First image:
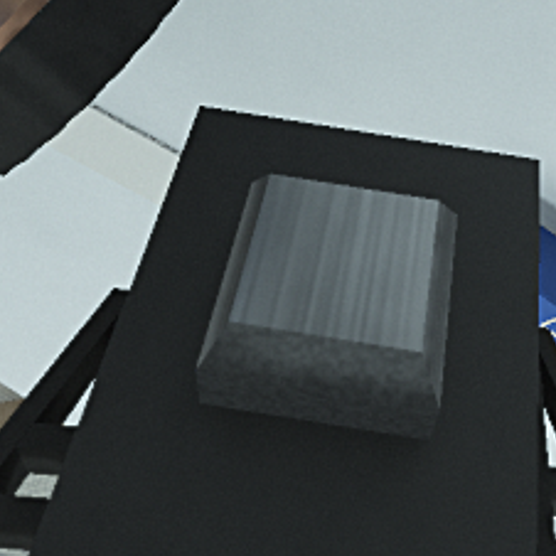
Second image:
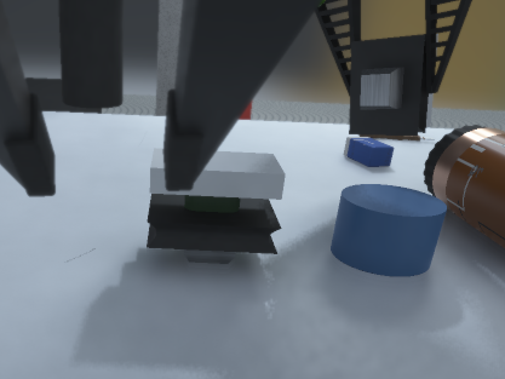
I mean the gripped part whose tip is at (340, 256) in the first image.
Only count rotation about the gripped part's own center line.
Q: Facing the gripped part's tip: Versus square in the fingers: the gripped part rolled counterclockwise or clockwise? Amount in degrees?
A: Clockwise, 4°

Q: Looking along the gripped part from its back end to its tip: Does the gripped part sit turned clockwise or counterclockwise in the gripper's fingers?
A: Counterclockwise

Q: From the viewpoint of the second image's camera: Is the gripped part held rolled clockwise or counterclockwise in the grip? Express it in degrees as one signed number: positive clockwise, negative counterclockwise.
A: +4

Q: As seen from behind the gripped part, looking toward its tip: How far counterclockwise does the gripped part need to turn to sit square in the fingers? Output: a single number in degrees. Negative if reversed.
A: -4
